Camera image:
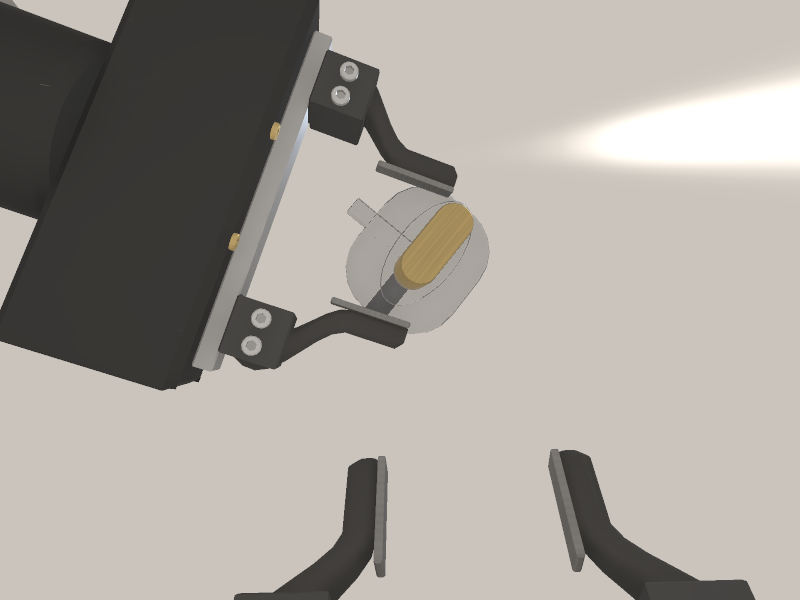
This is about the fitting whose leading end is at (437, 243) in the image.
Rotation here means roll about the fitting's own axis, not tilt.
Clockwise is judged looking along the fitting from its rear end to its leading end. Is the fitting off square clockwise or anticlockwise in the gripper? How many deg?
Anticlockwise, 20.6°
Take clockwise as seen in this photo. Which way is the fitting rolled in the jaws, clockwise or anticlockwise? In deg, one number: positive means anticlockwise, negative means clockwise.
-20.6
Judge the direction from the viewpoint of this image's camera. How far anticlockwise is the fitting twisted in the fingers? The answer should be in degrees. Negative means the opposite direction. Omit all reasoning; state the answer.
-20.6
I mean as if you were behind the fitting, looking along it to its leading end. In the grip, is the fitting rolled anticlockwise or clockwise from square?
Anticlockwise
